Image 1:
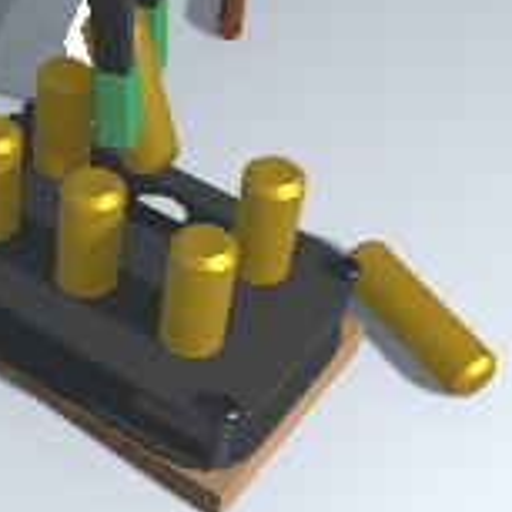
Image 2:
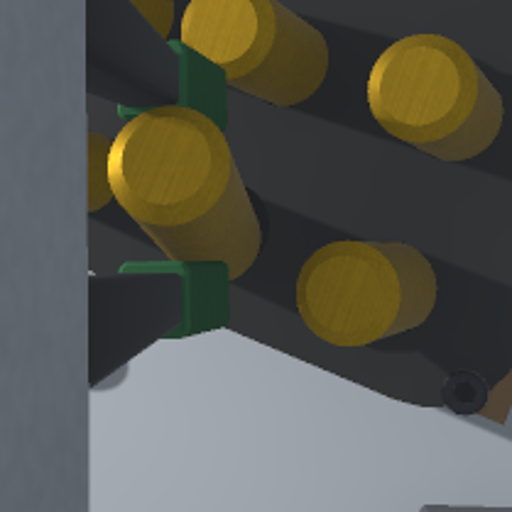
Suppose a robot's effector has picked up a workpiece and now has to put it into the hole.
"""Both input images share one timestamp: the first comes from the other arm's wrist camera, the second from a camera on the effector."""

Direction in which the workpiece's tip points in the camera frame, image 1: [0.24, 0.63, 0.74]
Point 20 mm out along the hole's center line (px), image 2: [179, 222]
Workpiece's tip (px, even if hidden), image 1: [150, 157]
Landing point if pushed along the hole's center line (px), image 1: [146, 199]
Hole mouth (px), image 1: [156, 209]
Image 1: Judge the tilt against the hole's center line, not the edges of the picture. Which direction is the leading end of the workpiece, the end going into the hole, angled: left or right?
right
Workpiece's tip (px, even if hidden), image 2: [215, 240]
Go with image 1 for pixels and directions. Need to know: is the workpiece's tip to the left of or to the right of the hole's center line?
Left
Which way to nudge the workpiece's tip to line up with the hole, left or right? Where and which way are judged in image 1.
Right
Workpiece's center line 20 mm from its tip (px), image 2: [197, 211]
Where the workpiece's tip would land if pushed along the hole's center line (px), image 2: [245, 241]
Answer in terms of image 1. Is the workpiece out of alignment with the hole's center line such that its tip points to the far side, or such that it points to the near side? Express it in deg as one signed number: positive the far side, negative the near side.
9
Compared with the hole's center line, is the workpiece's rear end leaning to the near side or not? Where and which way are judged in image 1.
Yes
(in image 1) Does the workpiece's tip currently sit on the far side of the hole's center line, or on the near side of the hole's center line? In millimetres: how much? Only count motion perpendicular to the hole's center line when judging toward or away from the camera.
3.1 mm to the far side
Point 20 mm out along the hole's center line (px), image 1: [164, 146]
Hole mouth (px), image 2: [226, 226]
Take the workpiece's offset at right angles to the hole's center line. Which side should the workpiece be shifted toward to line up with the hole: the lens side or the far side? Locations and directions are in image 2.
the far side
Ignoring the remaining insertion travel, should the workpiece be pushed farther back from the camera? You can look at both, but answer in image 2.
Yes.
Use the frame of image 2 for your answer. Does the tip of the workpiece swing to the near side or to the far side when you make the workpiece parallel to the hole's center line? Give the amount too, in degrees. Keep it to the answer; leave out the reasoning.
13 degrees to the near side
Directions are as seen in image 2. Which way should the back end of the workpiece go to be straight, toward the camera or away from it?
Away from the camera, by 13°.
